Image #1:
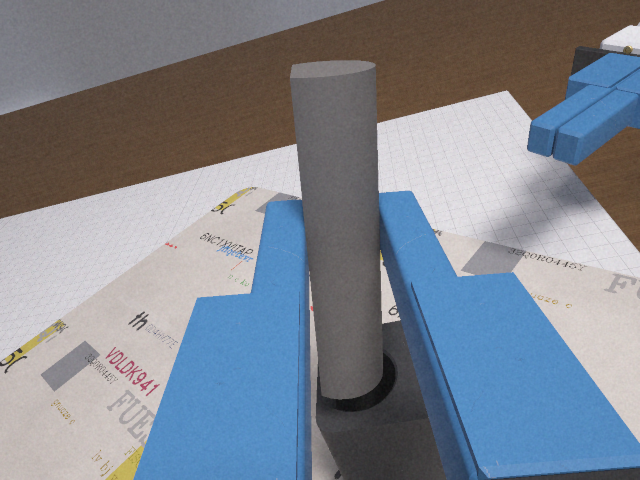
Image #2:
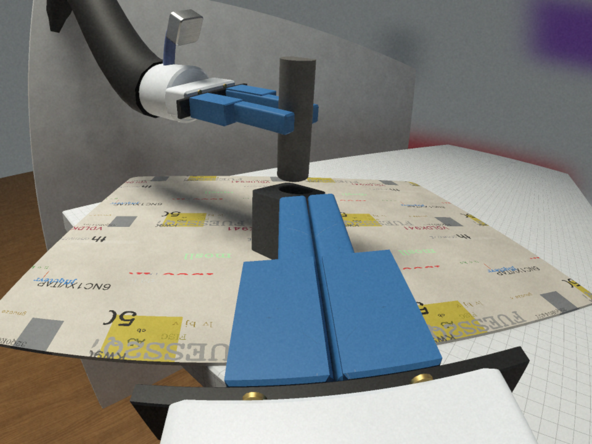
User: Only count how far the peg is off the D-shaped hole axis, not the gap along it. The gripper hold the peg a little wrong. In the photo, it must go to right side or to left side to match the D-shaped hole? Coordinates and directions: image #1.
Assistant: Right side

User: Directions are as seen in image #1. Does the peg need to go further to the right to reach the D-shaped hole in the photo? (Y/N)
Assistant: Y

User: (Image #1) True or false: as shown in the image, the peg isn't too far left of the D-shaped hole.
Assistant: False

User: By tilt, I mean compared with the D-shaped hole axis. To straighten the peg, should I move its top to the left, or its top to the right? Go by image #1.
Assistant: Top to the left

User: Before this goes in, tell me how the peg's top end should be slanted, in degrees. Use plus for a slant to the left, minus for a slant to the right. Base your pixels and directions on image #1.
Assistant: +13.2°

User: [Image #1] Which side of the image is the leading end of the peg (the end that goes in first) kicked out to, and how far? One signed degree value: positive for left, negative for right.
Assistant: 13.2°

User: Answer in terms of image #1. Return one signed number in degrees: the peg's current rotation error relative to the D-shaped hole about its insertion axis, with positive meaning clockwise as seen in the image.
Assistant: -4.5

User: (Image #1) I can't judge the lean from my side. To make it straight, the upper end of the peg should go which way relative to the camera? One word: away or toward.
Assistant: toward

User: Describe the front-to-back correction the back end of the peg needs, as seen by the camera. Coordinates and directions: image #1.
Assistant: Leaning toward the camera

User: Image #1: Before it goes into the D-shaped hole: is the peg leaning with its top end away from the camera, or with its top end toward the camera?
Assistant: away

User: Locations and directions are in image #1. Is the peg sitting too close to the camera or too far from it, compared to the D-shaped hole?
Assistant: Too close

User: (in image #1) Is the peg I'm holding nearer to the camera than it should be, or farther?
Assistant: It's nearer than it should be.

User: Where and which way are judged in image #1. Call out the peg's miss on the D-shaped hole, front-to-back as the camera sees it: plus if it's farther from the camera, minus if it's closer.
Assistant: -5 mm
